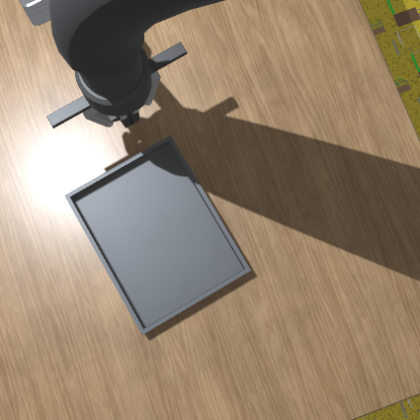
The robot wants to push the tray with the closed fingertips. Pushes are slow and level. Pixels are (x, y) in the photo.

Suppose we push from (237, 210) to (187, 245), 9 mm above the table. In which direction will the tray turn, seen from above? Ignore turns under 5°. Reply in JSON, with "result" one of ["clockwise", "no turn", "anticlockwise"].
{"result": "clockwise"}
